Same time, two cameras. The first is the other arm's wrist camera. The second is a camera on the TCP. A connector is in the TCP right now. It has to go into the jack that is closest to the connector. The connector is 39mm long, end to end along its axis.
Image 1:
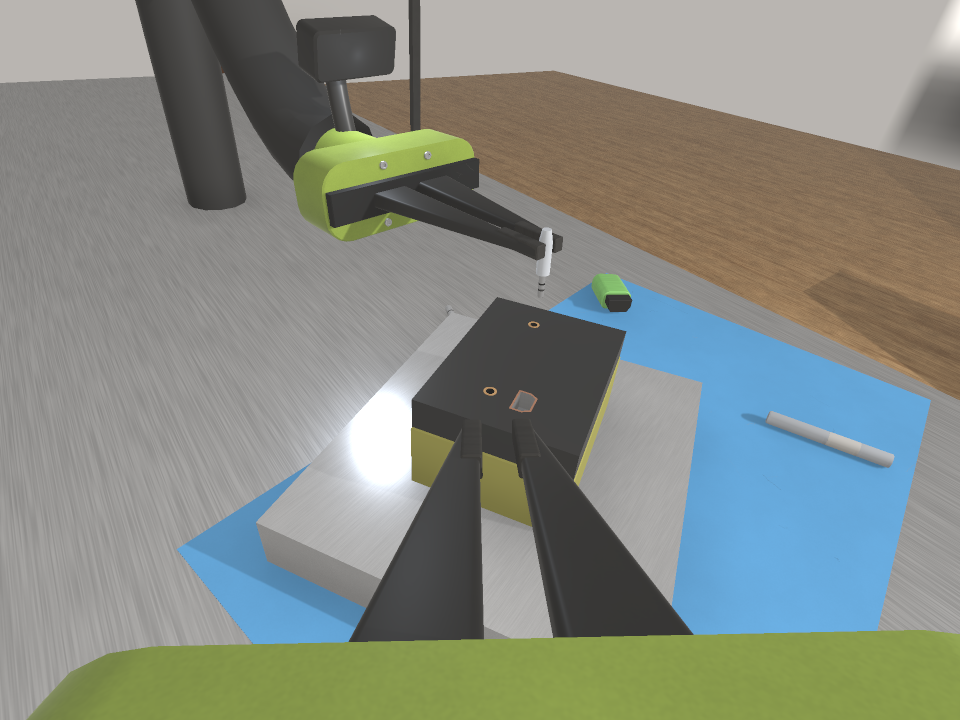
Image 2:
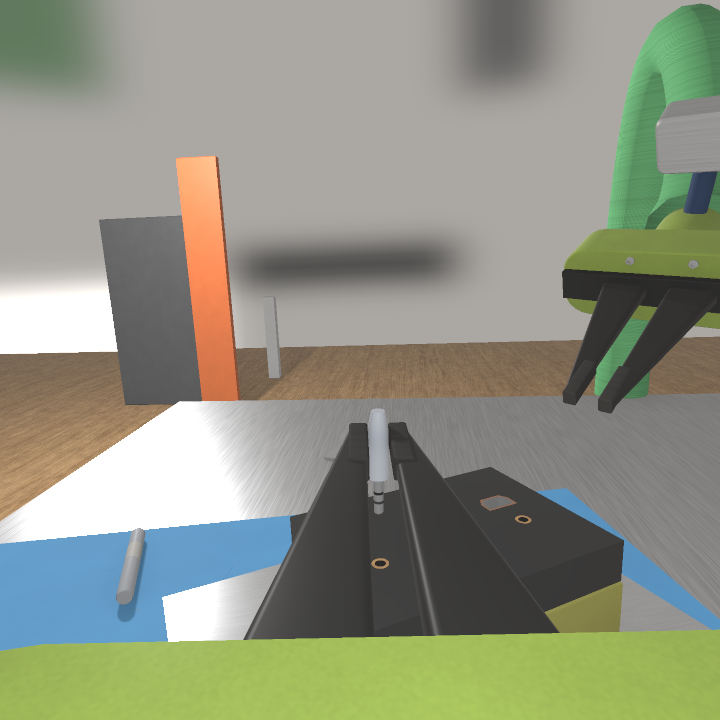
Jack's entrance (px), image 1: (533, 324)
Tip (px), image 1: (540, 296)
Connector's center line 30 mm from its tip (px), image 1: (545, 245)
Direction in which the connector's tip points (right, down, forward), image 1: [-0.02, 0.81, 0.59]
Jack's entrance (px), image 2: (380, 563)
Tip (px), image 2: (378, 512)
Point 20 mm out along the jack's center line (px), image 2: (378, 513)
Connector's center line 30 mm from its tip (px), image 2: (378, 434)
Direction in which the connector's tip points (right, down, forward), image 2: [0.02, 0.97, 0.25]
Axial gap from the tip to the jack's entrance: 19.2 mm
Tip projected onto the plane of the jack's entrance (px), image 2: (380, 560)
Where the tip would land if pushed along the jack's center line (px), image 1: (536, 326)

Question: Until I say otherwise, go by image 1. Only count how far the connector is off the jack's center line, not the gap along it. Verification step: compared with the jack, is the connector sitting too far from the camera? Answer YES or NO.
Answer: NO

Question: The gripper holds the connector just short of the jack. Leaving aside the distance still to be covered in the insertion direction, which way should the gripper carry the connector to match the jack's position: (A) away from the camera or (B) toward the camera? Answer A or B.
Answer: A

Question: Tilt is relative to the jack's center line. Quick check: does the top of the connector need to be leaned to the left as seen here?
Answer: No.

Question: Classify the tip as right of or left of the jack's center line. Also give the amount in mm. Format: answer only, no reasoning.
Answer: Right, 1.4 mm

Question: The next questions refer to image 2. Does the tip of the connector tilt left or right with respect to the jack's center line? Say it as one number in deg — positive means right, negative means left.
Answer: -1.4

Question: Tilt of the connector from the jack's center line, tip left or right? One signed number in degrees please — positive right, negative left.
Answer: -1.4
